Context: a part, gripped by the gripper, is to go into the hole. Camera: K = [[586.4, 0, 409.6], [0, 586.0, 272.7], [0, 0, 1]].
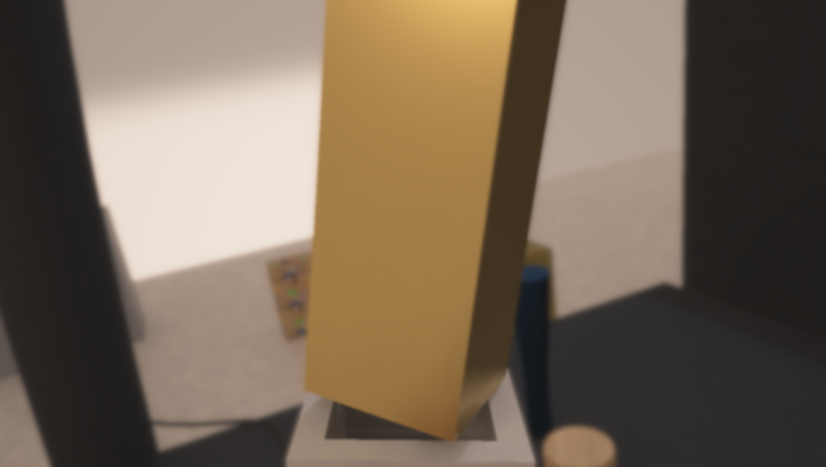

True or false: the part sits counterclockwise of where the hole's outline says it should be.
False.
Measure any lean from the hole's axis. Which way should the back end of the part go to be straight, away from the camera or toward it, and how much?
Toward the camera, 4 degrees.
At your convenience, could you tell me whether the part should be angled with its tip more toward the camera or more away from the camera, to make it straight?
Away
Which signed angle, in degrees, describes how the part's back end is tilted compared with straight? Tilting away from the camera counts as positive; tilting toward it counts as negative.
+4°
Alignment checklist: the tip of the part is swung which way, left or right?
left
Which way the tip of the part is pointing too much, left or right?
It points too much to the left.
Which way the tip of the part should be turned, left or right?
It should be turned to the right.
